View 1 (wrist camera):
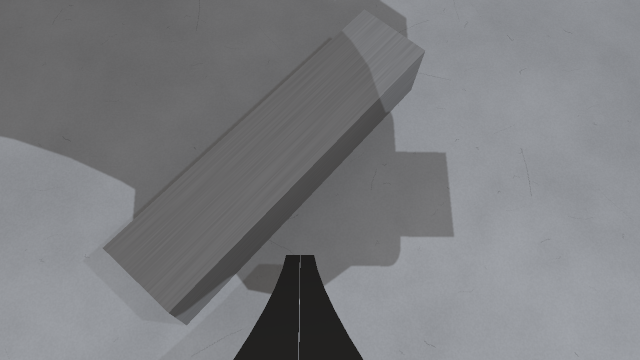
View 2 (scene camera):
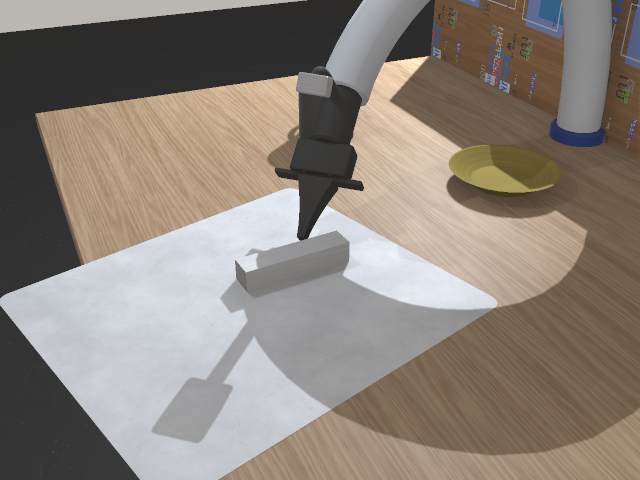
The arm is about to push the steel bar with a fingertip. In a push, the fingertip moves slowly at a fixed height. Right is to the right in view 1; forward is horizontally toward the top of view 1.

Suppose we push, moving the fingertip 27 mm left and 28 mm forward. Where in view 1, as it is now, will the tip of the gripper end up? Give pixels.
(229, 194)

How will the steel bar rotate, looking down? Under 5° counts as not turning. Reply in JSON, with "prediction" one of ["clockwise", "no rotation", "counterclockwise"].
{"prediction": "clockwise"}

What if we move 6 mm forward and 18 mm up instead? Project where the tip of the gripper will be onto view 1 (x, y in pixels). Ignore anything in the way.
(300, 237)

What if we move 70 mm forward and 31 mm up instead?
(302, 50)

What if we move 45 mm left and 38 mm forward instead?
(181, 169)

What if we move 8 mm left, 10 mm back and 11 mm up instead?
(274, 292)
